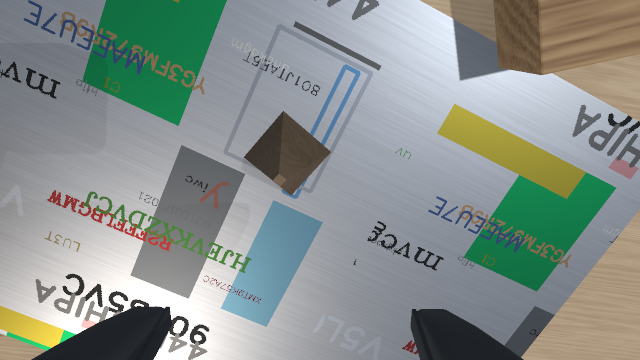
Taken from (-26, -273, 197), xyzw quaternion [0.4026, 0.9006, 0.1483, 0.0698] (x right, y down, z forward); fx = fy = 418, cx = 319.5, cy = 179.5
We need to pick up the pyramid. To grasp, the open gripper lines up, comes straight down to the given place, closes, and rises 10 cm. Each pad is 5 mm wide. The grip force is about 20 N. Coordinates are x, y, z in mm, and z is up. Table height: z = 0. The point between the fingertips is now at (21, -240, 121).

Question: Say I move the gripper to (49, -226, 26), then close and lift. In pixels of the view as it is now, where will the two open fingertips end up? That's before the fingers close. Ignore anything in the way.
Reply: (232, 240) and (346, 241)

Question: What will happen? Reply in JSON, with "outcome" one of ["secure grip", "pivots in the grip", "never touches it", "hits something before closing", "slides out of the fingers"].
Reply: {"outcome": "never touches it"}
